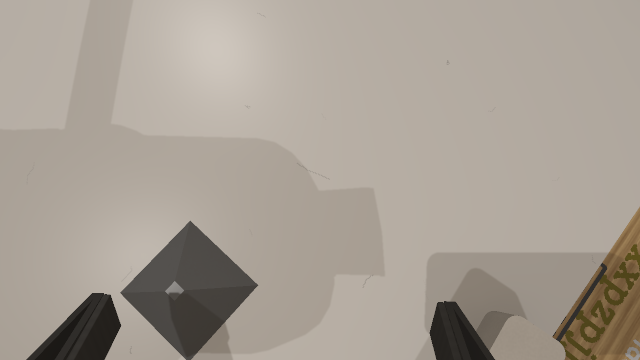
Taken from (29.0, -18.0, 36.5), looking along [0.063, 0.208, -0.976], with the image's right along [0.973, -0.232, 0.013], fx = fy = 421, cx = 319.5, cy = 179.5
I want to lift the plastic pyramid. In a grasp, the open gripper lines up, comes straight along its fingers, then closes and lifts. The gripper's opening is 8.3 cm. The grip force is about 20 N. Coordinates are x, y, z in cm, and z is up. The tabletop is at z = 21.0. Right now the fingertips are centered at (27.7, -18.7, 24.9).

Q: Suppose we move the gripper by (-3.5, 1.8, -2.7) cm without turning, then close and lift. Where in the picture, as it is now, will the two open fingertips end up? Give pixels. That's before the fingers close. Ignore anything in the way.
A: (39, 272) and (293, 278)

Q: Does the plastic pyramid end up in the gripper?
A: No
